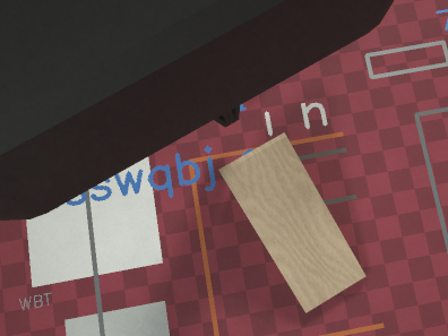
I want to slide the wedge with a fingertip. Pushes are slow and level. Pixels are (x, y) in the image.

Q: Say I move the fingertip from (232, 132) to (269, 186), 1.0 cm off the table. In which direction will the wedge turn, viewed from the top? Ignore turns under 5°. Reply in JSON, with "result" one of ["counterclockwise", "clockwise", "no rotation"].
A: {"result": "no rotation"}

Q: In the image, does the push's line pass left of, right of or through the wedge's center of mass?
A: Through it

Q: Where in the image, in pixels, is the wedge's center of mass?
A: (285, 211)
